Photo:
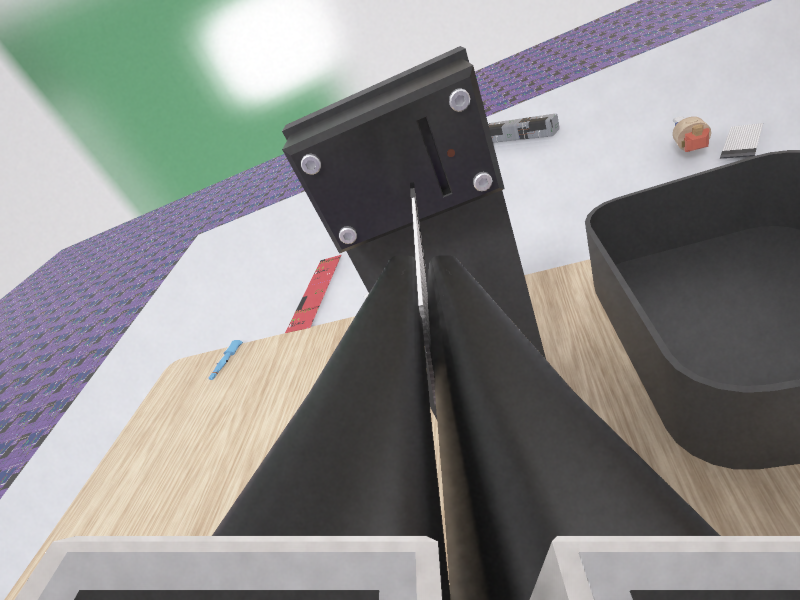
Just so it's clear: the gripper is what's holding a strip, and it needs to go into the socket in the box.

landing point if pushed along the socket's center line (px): [412, 198]
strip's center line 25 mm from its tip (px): [421, 272]
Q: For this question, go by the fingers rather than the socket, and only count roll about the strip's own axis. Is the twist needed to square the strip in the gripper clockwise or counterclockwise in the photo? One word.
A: clockwise
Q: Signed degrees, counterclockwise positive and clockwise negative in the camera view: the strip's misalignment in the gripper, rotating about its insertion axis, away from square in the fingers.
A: 9°
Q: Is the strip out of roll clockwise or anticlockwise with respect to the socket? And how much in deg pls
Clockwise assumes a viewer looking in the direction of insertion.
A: 13° clockwise
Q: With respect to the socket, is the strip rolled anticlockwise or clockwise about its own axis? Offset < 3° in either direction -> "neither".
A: clockwise
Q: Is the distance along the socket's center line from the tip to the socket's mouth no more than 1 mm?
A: no
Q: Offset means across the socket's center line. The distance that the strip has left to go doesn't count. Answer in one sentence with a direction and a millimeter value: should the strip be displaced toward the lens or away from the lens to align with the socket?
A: It should be displaced 8 mm toward the lens.
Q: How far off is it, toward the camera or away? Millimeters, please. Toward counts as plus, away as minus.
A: -8 mm
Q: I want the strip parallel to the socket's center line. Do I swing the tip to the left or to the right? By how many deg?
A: 3° left
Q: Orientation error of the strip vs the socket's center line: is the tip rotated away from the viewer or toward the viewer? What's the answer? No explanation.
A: away
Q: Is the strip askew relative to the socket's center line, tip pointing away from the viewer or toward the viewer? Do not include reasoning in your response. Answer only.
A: away
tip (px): [417, 221]
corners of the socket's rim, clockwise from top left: [417, 121], [426, 117], [451, 193], [443, 196]
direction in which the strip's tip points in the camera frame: [0.00, -0.55, 0.83]
